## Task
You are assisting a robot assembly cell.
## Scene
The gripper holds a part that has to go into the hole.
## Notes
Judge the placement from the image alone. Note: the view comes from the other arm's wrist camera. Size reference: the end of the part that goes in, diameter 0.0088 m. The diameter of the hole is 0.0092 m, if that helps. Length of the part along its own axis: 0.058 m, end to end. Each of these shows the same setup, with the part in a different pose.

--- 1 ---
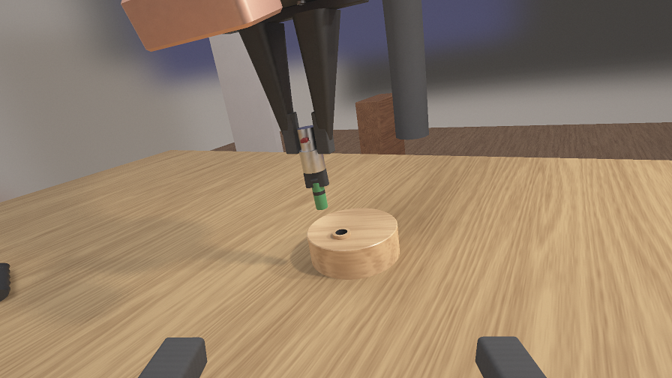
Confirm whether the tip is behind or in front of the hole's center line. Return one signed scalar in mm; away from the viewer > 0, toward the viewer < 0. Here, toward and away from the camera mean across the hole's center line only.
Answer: -6
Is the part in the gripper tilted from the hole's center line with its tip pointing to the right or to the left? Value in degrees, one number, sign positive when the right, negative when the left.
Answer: +2
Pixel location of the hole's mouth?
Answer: (341, 232)

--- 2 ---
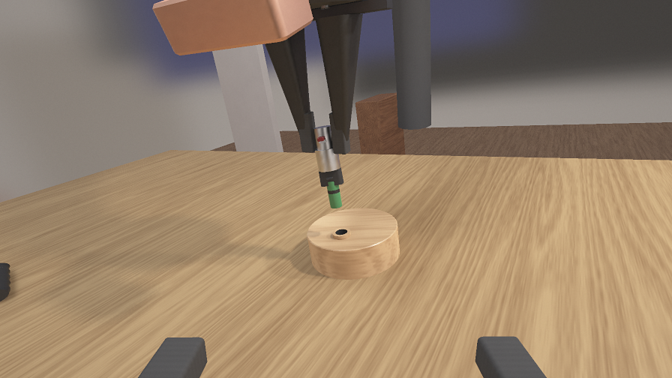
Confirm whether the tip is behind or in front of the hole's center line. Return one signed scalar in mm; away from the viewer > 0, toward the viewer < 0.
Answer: -2
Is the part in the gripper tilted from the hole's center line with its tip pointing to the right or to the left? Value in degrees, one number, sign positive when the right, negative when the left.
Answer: +2
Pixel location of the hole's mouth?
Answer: (341, 232)

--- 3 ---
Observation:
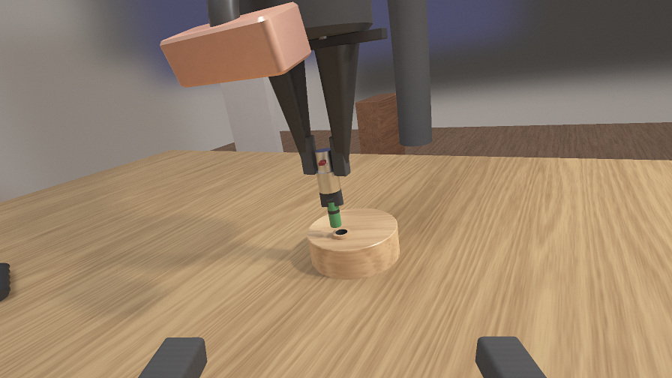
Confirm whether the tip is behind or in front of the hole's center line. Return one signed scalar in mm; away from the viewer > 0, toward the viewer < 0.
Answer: 0
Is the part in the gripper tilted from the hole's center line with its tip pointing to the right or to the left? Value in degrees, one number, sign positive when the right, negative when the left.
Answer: +1
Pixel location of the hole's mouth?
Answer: (341, 232)

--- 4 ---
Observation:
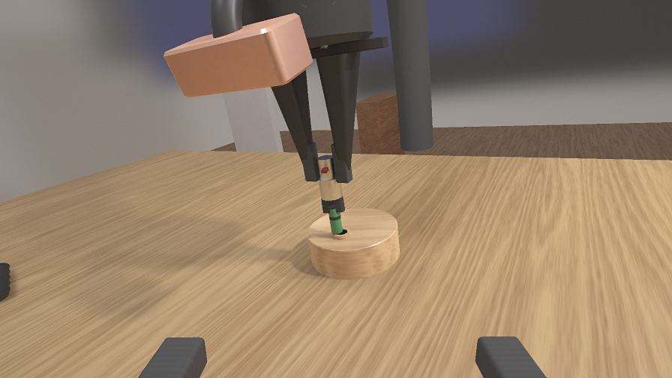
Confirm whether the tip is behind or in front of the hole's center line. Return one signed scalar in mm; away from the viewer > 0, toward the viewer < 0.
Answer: 0
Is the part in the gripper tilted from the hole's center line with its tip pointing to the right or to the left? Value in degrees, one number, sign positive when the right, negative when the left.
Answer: 0
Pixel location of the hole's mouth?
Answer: (341, 232)

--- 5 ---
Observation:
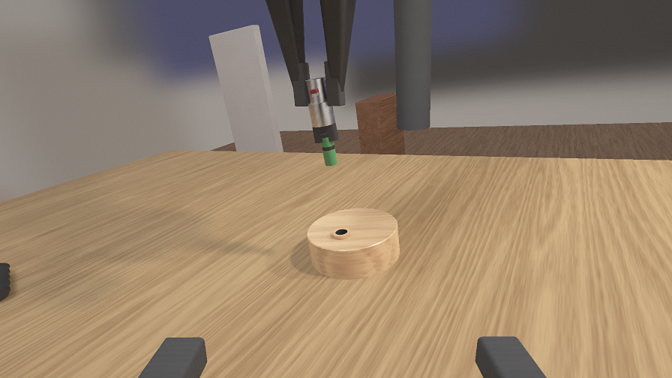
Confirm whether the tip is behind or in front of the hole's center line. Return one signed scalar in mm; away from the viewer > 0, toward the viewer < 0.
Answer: 0
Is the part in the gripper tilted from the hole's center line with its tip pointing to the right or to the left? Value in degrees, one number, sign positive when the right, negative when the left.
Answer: +2
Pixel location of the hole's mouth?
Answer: (341, 232)

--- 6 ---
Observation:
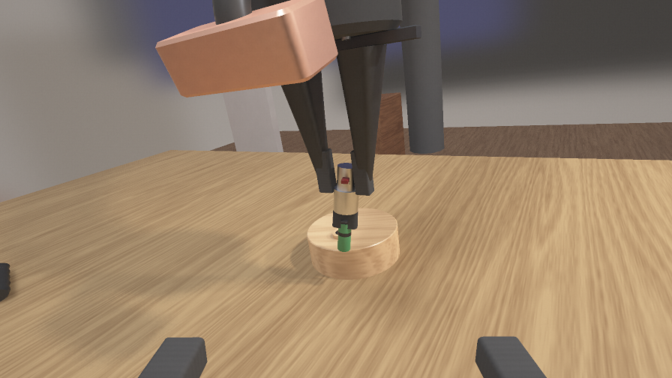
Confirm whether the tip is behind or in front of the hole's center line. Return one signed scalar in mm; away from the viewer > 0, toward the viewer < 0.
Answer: -30
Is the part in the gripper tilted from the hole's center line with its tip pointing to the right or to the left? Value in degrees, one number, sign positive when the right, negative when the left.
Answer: -10
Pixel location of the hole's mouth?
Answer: (341, 232)

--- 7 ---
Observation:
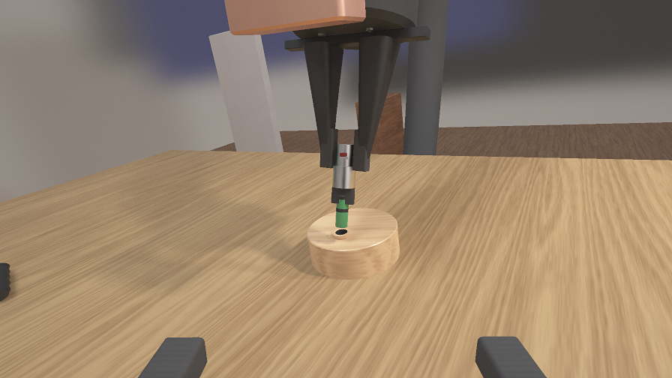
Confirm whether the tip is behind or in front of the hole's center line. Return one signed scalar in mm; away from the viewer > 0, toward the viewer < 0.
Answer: -12
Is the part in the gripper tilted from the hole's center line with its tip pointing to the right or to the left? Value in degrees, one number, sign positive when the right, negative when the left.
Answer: -11
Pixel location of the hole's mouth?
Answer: (341, 232)

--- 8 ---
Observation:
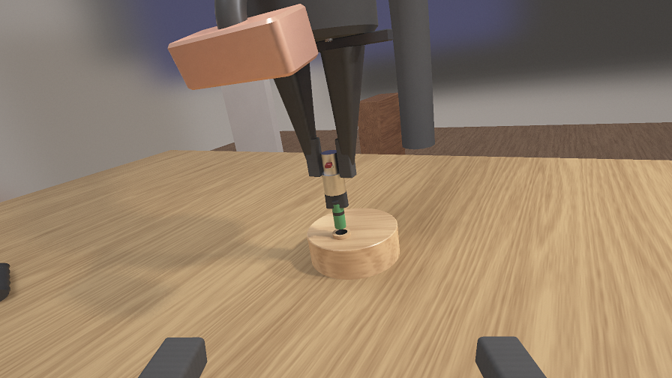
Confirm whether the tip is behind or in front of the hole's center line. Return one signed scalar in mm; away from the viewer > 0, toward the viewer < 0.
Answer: 0
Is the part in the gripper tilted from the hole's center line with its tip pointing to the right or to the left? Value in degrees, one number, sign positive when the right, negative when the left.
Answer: 0
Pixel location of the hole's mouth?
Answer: (341, 232)
